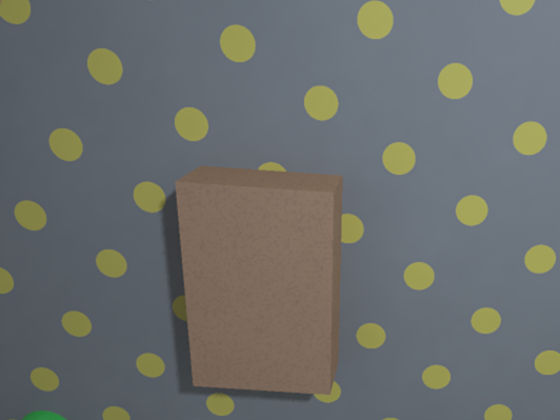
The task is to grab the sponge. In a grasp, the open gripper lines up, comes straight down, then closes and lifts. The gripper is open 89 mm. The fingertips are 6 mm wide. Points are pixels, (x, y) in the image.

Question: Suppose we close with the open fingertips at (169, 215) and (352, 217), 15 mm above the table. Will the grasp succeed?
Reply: Yes.
